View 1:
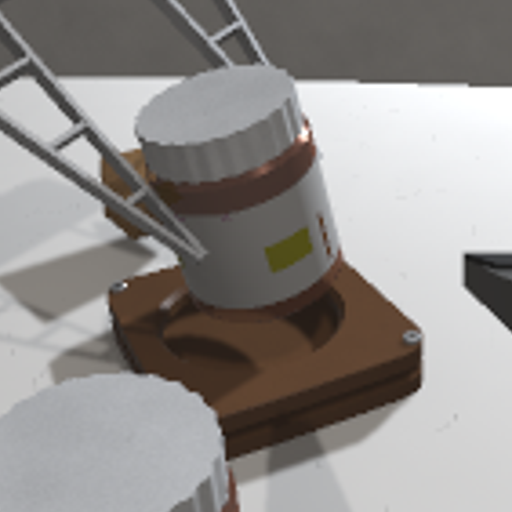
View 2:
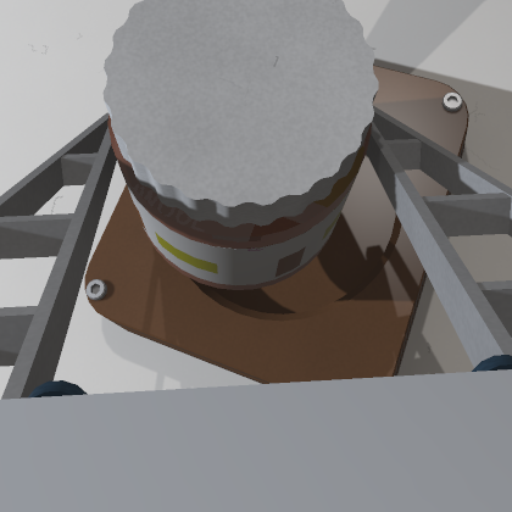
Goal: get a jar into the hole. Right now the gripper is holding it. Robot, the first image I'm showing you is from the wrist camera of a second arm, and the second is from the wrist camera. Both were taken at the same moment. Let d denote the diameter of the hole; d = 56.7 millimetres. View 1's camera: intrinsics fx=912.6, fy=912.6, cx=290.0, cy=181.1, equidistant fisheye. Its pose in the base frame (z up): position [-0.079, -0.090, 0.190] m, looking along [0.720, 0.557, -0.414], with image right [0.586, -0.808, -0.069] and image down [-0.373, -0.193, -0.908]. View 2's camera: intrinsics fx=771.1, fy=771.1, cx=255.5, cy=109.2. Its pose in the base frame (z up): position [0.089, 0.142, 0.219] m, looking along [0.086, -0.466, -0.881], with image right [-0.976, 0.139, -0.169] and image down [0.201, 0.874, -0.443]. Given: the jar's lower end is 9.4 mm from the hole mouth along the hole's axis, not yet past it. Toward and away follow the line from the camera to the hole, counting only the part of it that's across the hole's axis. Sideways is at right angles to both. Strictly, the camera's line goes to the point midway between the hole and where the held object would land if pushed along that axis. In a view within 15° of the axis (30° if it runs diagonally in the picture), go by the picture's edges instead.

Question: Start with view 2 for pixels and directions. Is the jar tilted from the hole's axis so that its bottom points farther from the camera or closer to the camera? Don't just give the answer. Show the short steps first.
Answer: Bottom at (239, 190)
50 mm back along its center line: (240, 105)
If it were straight, that would be at (189, 96)
The difference has a component of 26.7 px closer to the camera
At about 4.63 px/mm, that's 26.7 / 4.63 = 5.8 mm
Its upper end leans asin(5.8 / 50) = 7° that way, so its bottom points farther from the camera
Answer: Farther
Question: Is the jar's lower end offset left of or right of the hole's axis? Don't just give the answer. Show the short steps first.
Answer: Bottom at (239, 190), hole at (282, 199)
Gap along the axis ≈ 9.4 mm
Pushed straight in, it lands at (246, 203)
Its miss has a component of 34.5 px left
Scale that way ≈ 3.92 px/mm
Offset = 34.5 / 3.92 = 8.8 mm
Answer: Left
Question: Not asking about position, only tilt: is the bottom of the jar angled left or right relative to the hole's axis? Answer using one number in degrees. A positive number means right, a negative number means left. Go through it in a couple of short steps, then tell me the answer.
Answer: Bottom at (239, 190)
50 mm back along its center line: (240, 105)
If it were straight, that would be at (189, 96)
The difference has a component of 42.8 px right
At about 5.35 px/mm, that's 42.8 / 5.35 = 8.0 mm
Its upper end leans asin(8.0 / 50) = 9° that way, so its bottom points left
Answer: -9
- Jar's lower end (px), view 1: (267, 275)
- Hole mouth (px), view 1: (249, 313)
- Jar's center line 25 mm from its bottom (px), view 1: (247, 211)
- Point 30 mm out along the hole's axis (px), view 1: (240, 229)
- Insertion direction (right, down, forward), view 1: [0.07, 0.91, 0.41]
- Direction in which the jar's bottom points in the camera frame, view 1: [0.23, 0.83, 0.50]
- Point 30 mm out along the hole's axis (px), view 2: (264, 153)
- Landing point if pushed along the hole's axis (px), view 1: (269, 301)
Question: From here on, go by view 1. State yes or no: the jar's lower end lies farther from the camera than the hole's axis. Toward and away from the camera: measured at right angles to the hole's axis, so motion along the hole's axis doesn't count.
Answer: Yes
